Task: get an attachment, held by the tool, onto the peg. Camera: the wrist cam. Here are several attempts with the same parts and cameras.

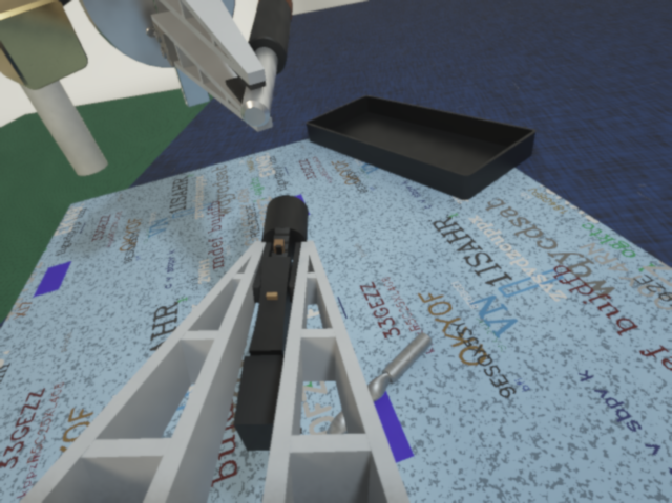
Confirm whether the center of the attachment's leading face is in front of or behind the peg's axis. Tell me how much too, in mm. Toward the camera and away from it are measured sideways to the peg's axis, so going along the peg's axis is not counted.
behind, 31 mm

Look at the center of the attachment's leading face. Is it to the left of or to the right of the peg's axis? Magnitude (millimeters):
right, 15 mm

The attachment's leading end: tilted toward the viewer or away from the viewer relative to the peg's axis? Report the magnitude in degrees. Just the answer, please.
away, 5 degrees
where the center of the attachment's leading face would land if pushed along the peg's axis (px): (289, 189)

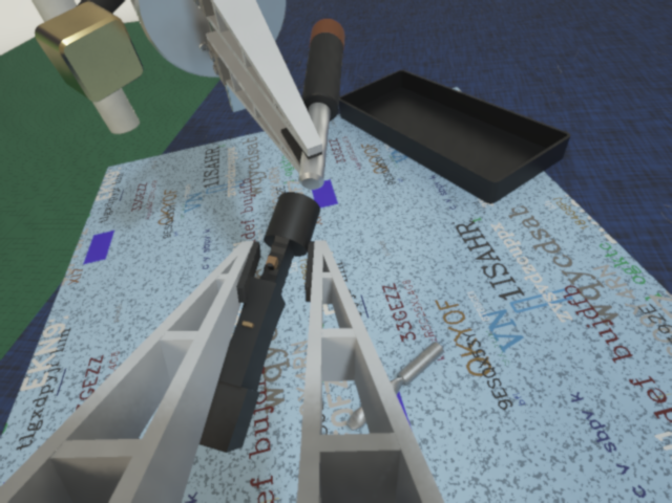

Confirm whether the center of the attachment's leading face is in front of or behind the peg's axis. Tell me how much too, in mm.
behind, 2 mm

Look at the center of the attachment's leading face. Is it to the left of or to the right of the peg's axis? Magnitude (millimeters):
left, 3 mm

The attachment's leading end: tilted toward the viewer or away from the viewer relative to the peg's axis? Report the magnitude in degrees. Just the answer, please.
toward, 8 degrees
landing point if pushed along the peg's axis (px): (302, 186)

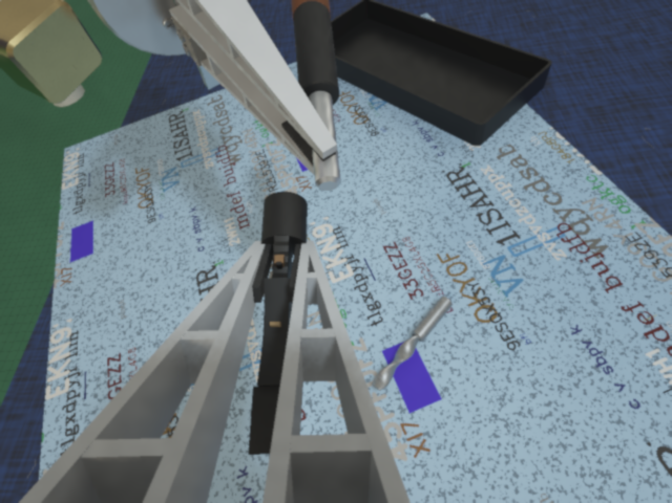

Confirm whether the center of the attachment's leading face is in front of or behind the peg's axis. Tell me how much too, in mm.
behind, 5 mm

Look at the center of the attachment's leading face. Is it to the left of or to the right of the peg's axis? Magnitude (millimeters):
left, 16 mm

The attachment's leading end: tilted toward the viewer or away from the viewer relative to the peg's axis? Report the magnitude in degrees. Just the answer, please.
away, 6 degrees
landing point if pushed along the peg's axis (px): (285, 195)

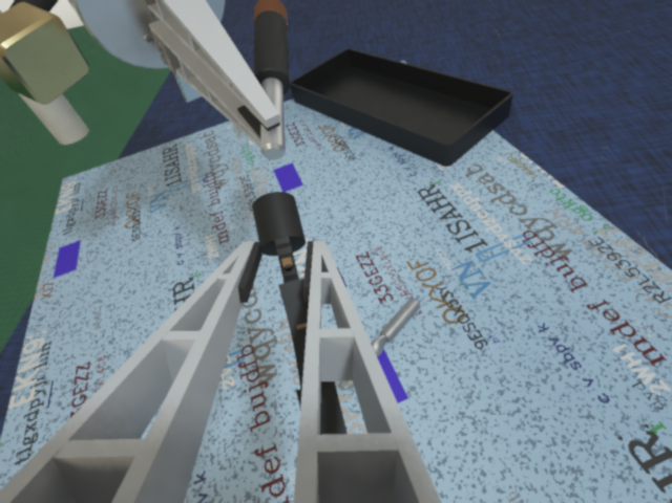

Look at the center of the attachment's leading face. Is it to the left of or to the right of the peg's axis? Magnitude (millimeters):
0 mm

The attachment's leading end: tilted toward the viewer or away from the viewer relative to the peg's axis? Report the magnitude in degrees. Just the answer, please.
toward, 5 degrees
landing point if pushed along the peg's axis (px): (272, 154)

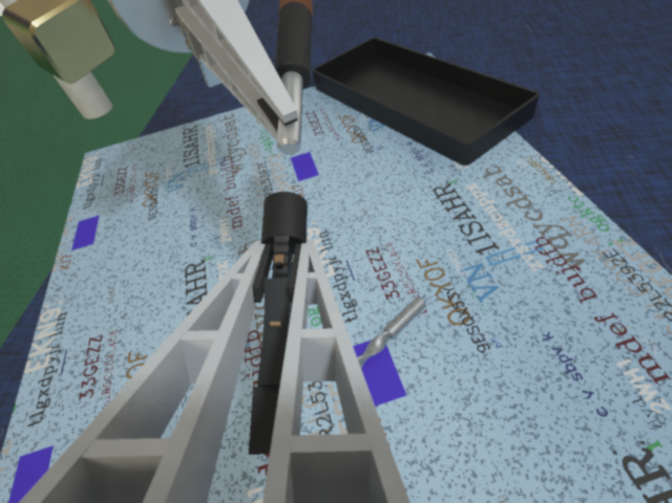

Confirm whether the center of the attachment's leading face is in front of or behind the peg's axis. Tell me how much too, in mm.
0 mm

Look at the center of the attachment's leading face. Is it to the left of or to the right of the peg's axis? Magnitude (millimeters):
0 mm

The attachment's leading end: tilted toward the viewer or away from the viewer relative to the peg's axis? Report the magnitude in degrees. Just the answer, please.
0 degrees
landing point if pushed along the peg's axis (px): (288, 149)

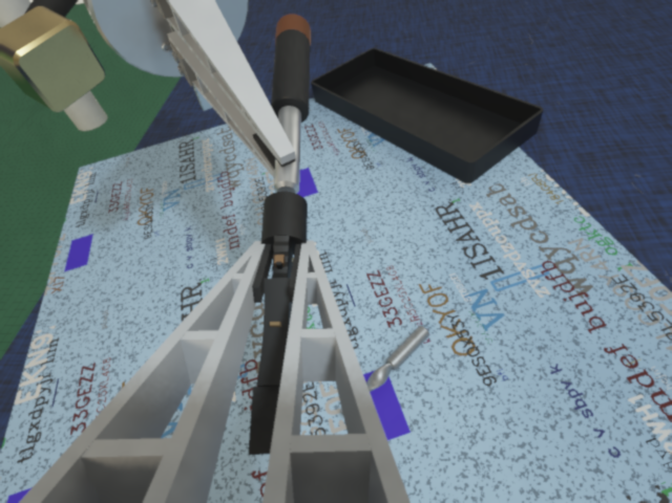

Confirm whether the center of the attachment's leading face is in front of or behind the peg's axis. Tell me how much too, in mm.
0 mm

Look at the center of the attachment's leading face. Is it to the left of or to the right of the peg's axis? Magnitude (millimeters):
0 mm

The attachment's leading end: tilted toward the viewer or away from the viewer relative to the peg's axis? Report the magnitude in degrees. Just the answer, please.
0 degrees
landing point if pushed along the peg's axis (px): (286, 191)
